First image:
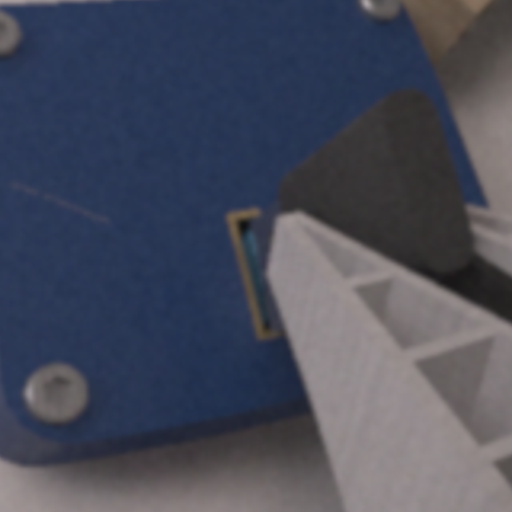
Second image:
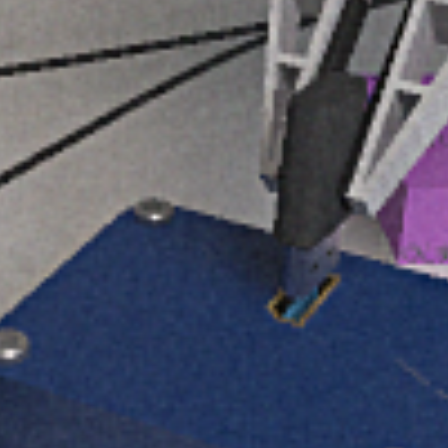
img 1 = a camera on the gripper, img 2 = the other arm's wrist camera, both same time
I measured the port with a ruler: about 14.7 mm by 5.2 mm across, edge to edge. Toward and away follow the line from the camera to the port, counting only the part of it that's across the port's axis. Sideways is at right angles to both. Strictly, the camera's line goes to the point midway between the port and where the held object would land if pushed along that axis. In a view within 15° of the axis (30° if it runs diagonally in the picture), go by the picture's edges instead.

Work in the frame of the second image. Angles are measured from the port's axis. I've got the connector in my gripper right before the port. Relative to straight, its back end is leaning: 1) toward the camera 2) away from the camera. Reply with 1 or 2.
2
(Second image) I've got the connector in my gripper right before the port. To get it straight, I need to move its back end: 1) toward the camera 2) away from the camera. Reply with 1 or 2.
1
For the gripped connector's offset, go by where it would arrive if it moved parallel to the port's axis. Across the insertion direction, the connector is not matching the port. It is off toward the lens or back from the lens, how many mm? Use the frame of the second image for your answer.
Back from the lens, 1.1 mm.
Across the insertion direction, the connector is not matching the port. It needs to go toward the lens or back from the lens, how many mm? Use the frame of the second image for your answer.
Toward the lens, 1.1 mm.
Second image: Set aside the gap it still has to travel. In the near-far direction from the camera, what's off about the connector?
It's too far from the camera.
